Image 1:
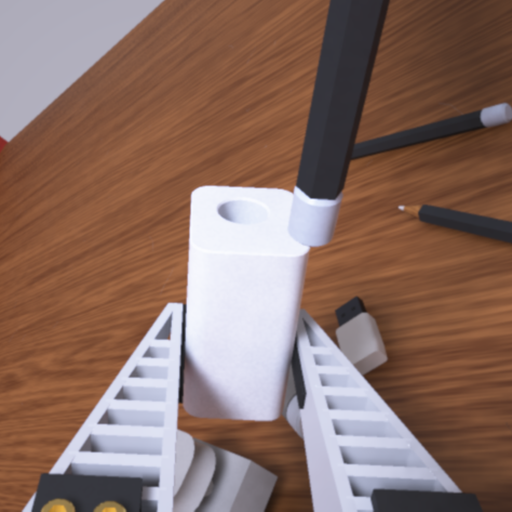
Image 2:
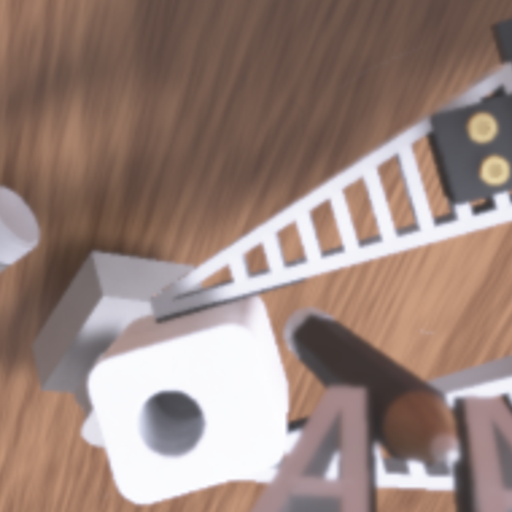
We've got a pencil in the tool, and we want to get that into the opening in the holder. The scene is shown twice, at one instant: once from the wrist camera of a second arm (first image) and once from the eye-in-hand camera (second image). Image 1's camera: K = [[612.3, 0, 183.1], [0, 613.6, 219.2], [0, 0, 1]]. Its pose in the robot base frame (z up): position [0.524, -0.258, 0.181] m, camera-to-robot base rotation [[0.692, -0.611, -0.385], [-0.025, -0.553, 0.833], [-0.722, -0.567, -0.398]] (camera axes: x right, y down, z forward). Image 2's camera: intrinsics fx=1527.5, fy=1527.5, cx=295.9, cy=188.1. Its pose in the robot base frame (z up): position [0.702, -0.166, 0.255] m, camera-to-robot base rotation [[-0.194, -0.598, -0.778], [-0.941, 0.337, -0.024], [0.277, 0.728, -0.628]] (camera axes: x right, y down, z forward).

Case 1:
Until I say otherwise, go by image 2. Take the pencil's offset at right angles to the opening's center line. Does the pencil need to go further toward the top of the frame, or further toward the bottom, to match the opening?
Further toward the bottom
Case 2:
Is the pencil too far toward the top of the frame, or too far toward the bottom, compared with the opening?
Too far toward the top
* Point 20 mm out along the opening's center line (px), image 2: (158,450)
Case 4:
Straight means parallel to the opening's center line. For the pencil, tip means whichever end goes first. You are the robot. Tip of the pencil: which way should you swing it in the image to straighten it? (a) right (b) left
a
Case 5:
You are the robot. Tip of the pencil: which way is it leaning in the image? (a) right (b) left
b
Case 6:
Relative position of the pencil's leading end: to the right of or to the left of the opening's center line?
Right
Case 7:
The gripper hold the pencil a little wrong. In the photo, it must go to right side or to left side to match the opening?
Left side
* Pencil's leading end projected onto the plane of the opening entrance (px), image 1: (301,283)
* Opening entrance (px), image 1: (243,210)
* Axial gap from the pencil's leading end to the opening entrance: 11.0 mm
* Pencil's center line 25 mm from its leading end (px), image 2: (329,350)
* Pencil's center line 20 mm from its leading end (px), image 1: (329,142)
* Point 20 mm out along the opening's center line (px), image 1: (251,130)
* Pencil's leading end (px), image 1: (309,235)
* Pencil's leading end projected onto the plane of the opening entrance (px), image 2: (309,323)
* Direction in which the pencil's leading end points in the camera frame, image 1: [-0.04, 0.79, 0.62]
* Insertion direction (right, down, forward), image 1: [-0.03, 0.86, 0.51]
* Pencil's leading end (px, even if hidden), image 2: (309,332)
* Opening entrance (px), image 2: (169,423)
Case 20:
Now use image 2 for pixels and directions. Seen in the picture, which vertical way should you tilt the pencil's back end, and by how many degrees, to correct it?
Down, 3°
